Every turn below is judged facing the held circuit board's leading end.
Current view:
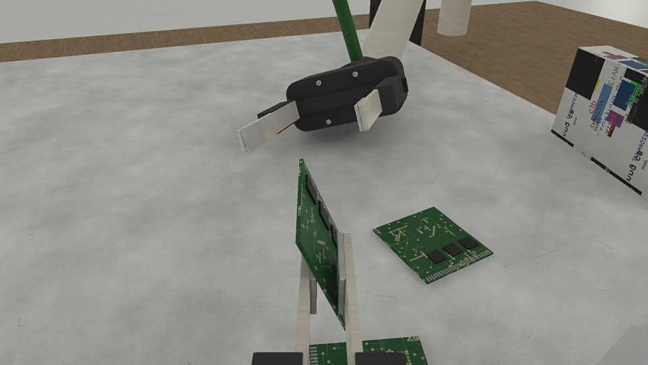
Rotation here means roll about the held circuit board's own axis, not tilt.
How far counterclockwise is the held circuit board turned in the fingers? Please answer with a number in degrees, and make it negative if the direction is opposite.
-22
